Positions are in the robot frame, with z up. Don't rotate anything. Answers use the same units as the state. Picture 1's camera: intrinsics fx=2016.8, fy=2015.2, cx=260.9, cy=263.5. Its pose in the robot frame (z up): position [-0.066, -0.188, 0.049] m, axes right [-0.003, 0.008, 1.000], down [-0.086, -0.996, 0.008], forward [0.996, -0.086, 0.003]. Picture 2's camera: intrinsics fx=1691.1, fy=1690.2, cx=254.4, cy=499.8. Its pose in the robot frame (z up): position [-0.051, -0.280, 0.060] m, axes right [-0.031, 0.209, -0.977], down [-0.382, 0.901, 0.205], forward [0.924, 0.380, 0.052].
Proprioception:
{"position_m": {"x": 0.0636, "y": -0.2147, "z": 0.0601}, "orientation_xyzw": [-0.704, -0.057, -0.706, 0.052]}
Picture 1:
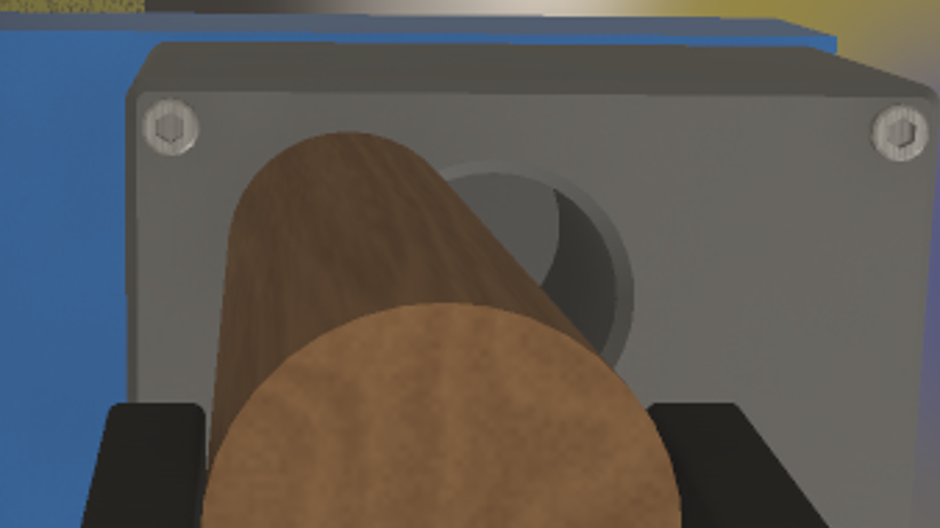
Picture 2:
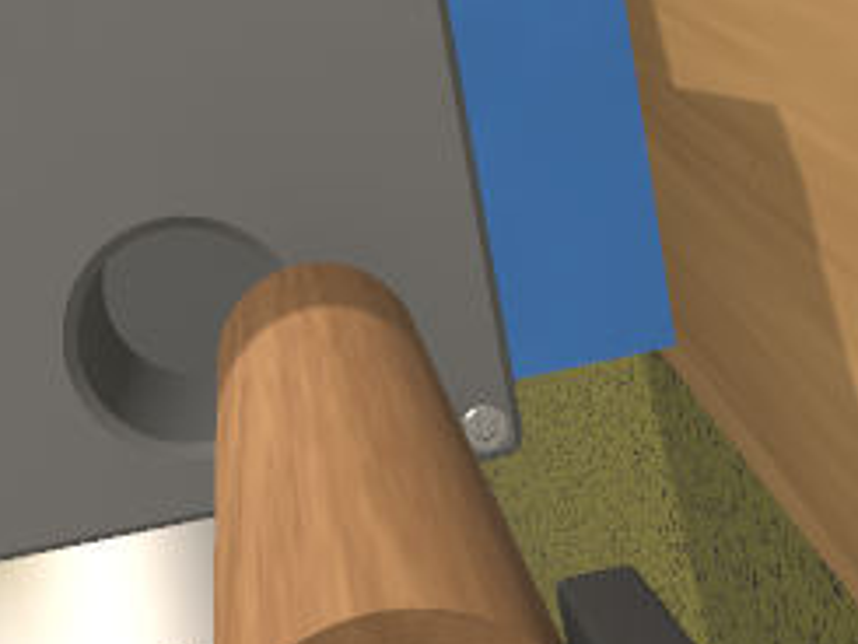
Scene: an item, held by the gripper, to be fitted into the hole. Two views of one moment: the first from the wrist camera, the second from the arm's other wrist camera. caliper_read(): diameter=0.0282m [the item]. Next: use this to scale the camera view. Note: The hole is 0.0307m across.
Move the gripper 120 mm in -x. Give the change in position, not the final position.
{"x": -0.1200, "y": 0.0000, "z": 0.0000}
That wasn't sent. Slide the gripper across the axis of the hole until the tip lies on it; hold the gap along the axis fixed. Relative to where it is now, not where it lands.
{"x": 0.0007, "y": -0.0065, "z": 0.0175}
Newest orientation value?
[-0.704, -0.057, -0.706, 0.052]
